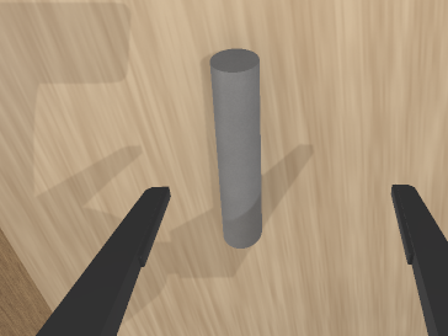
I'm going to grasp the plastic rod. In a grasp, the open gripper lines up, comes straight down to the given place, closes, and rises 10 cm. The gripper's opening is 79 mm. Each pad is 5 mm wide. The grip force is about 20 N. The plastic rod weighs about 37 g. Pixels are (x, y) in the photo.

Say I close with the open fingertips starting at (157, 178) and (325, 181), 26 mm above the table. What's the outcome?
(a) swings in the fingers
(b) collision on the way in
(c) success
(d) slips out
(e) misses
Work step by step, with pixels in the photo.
Way in: clear.
Between the pads: nothing. They close 4 mm short of it.
Answer: e
